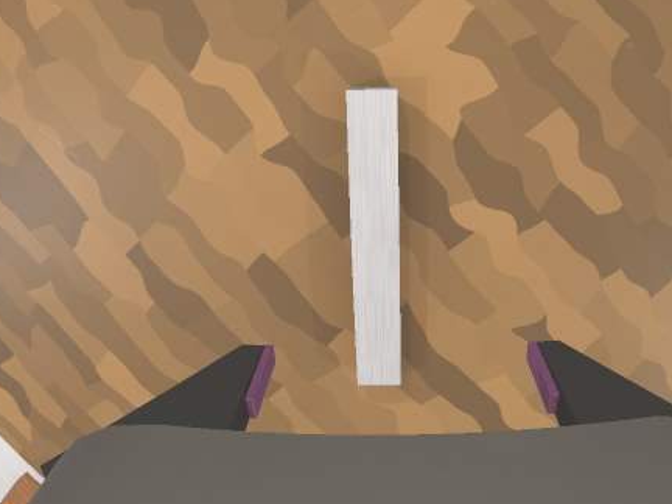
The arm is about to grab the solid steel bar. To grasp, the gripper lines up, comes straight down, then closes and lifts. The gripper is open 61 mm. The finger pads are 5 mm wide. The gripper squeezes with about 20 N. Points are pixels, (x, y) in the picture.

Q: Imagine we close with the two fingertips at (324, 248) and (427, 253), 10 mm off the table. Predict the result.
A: It's held firmly, and lifts cleanly.
